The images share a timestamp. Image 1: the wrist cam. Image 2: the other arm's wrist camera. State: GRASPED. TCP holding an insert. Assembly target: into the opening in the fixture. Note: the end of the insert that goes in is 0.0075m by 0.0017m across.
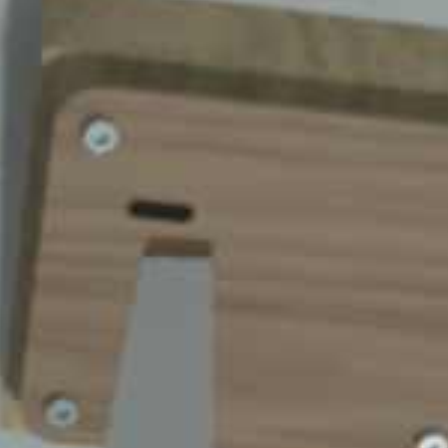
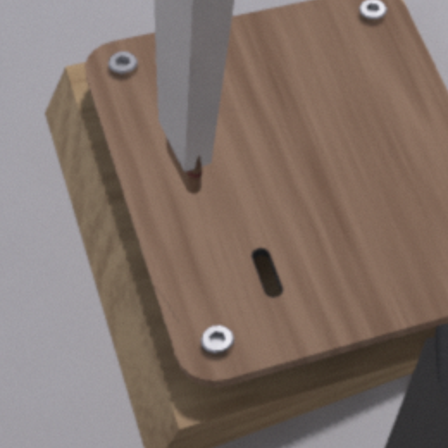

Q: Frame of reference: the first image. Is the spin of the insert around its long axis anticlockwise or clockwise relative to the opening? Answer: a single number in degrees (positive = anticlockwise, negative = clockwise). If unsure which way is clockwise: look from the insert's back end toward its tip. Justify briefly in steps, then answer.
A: Across its tip, its midline runs from (145, 242) to (213, 245)
Matched to the opening, that would run from (146, 238) to (213, 249)
So it's rolled about 8° anticlockwise
Answer: 8
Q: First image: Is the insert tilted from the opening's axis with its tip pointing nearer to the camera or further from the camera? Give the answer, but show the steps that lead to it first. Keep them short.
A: If it were straight, the insert would be seen about 27° from end-on
It's seen about 31° from end-on
Its back end leans 31 - 27 = 4° further from the camera, so its tip points nearer to the camera
Answer: Nearer
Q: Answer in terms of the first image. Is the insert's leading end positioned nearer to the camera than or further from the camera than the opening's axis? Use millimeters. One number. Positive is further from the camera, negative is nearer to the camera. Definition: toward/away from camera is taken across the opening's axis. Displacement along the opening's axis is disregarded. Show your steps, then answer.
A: The first image: tip at (179, 244), opening at (160, 211)
The second image: tip at (183, 169), opening at (267, 272)
Let g be the gap along the axis, d the offset away from the first image's camera, and s the offset to the right in the first image
s ≈ 1.7 mm
In the first image it looks 3.7 mm out along the axis: 0.44 g + 0.9 d - 0.01 s = 3.7
In the second image it looks -8.6 mm across the axis (right is positive): 0.87 d - 0.49 s = -8.6
Solving: g = 26.7 mm, d = -8.9 mm
Answer: -8.9
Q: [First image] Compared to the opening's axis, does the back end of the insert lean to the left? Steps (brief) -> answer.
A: Tip at (179, 244)
30 mm back along its center line: (164, 409)
If it were straight, that would be at (201, 389)
The difference has a component of 39.5 px to the left
At about 10.46 px/mm, that's 39.5 / 10.46 = 3.8 mm
Its back end leans asin(3.8 / 30) = 7° that way, so its tip points to the right
Answer: Yes
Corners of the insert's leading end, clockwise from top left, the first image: (145, 236), (214, 238), (213, 252), (145, 249)
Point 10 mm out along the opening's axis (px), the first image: (165, 249)
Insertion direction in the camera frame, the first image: [-0.03, -0.62, 0.78]
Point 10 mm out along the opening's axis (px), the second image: (263, 228)
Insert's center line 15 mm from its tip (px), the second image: (187, 88)
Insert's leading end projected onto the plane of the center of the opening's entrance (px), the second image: (202, 295)
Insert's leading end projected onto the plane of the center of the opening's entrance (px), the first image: (164, 141)
